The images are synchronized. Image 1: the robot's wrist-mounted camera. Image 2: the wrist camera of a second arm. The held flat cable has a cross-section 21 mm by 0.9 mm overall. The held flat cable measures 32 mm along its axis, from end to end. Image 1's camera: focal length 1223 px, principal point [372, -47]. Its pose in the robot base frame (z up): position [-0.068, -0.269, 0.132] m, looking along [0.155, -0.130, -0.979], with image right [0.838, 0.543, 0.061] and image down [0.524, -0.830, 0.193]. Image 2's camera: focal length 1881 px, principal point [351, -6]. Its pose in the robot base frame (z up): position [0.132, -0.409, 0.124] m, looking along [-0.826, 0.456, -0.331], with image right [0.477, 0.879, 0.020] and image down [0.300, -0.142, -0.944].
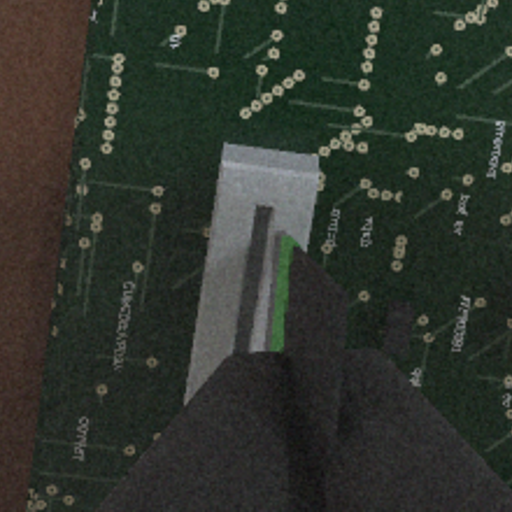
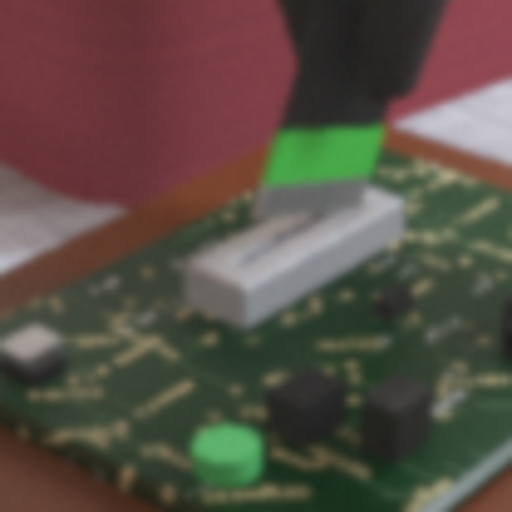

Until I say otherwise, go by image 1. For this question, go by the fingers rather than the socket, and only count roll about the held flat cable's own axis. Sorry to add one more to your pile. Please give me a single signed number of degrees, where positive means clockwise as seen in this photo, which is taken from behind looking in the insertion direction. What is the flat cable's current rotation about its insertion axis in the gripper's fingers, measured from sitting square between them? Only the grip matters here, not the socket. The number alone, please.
6.4

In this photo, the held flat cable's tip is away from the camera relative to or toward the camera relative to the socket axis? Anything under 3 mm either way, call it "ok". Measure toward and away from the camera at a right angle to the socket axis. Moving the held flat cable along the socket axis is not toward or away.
ok

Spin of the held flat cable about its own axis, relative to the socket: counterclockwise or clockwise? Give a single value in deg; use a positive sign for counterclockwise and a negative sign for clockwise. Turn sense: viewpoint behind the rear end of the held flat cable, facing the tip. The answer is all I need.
2.0

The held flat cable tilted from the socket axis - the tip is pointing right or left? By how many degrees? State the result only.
7.2 degrees left

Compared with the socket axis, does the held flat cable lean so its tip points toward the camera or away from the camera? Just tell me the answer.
away
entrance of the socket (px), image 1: [246, 316]
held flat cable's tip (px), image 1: [269, 348]
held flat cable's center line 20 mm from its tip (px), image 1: [301, 408]
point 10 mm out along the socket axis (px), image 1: [242, 373]
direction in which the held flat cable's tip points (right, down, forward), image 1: [-0.20, 0.09, 0.97]
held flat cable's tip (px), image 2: [308, 212]
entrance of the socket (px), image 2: [298, 229]
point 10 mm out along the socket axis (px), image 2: [299, 149]
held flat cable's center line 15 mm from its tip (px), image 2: [345, 87]
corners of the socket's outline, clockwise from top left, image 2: [231, 260], [351, 196], [361, 200], [241, 264]
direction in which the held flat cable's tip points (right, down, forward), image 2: [-0.28, 0.95, 0.15]
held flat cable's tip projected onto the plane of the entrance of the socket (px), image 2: [308, 238]
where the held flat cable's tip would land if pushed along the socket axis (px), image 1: [269, 330]

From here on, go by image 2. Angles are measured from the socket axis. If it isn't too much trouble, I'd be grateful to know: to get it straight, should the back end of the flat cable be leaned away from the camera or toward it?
Toward
